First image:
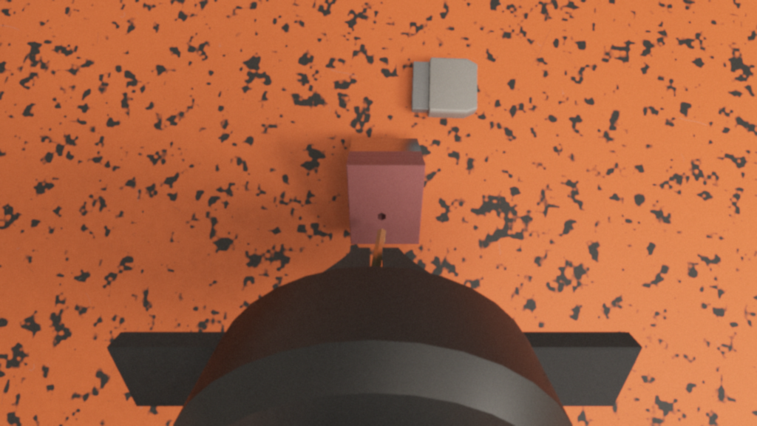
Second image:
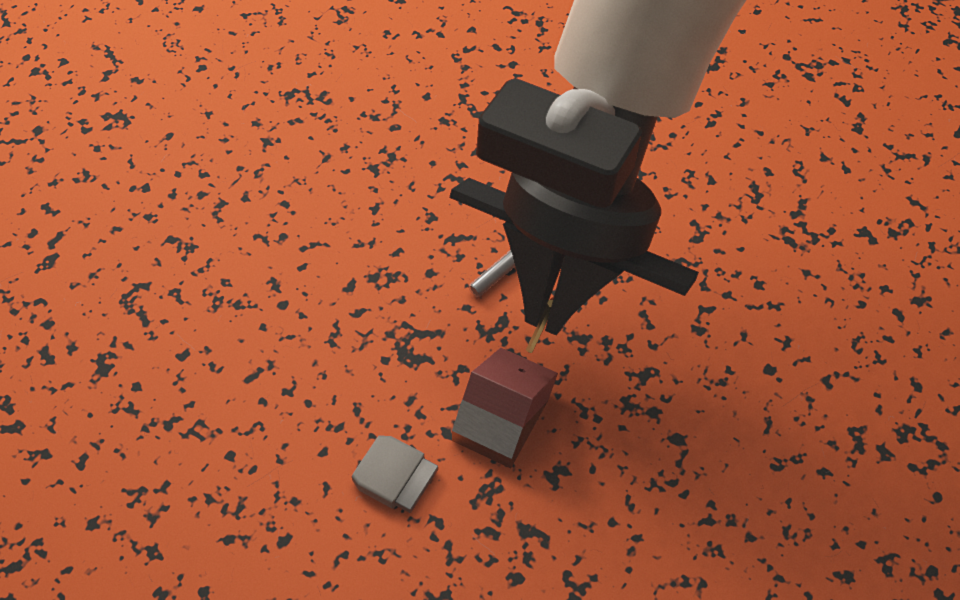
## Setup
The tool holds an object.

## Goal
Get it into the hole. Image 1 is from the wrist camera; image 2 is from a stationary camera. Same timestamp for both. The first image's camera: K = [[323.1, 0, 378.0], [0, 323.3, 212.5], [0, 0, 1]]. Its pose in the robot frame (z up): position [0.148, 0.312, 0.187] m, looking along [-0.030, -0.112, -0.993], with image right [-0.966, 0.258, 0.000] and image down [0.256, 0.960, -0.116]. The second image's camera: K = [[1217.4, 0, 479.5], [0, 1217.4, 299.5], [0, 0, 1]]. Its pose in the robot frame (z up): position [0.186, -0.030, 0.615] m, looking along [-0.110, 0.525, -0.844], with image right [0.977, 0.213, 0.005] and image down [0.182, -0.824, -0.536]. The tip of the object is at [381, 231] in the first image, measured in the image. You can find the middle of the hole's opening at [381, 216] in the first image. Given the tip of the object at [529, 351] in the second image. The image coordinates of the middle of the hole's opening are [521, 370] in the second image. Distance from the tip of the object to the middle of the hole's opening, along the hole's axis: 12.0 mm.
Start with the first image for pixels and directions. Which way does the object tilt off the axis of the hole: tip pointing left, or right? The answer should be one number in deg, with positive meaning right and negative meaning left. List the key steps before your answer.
Tip at [381, 231]
20 mm back along its center line: [377, 259]
If it were straight, that would be at [382, 259]
The difference has a component of 4.8 px left
At about 2.36 px/mm, that's 4.8 / 2.36 = 2.0 mm
Its rear end leans asin(2.0 / 20) = 6° that way, so its tip points right
=> 6

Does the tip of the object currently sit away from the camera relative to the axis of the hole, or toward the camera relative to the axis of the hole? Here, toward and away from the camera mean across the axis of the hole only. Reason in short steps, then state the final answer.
The first image: tip at [381, 231], hole at [381, 216]
The second image: tip at [529, 351], hole at [521, 370]
Let g be the gap along the axis, d the offset away from the first image's camera, and s the offset to the right in the first image
s ≈ -0.1 mm
In the first image it looks 7.2 mm out along the axis: 0.54 g + 0.84 d = 7.2
In the second image it looks 11.3 mm out along the axis: 0.92 g + 0.4 d + 0.08 s = 11.3
Solving: g = 11.9 mm, d = 0.9 mm
=> Away

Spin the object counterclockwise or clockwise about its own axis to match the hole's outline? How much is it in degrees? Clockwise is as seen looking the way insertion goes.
Unclear from this view: probably between 14 degrees clockwise and 18 degrees counterclockwise. I'd look again from closer, or from another side.
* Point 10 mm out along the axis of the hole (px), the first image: [381, 227]
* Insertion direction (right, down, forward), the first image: [0.00, -0.53, 0.85]
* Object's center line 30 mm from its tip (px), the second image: [551, 305]
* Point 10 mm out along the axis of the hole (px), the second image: [527, 354]
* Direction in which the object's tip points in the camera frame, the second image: [-0.38, 0.84, 0.38]
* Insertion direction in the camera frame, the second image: [-0.29, 0.89, 0.36]
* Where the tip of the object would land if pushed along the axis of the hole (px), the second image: [522, 370]
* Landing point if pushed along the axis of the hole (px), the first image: [381, 218]
